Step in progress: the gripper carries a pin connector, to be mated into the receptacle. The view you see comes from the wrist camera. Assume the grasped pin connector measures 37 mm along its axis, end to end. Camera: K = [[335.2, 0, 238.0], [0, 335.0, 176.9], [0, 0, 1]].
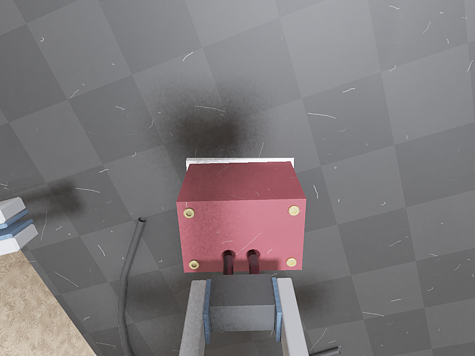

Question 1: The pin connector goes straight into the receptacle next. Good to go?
Yes. It's lined up and straight, so guide it straight in.
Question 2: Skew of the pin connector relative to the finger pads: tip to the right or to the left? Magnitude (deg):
0.0°
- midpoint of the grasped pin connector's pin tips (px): (240, 258)
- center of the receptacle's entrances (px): (240, 256)
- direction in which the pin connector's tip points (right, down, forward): [-0.01, -0.41, 0.91]
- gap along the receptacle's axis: 2.0 mm
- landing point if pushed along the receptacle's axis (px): (240, 256)
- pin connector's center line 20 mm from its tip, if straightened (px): (241, 287)
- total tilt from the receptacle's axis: 0.2°
